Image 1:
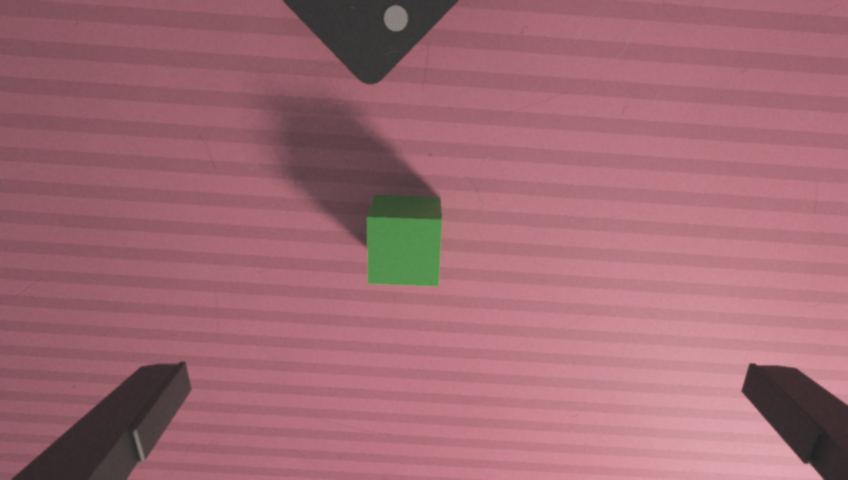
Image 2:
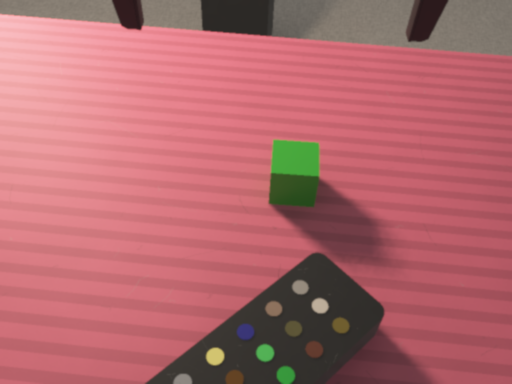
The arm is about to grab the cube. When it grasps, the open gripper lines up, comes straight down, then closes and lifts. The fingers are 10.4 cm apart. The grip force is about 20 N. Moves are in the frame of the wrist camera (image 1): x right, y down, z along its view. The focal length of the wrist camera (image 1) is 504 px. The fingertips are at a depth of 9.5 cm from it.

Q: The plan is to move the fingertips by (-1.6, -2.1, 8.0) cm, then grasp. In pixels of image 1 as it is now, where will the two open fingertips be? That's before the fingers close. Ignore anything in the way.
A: (250, 251) and (551, 251)

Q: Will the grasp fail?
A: No.
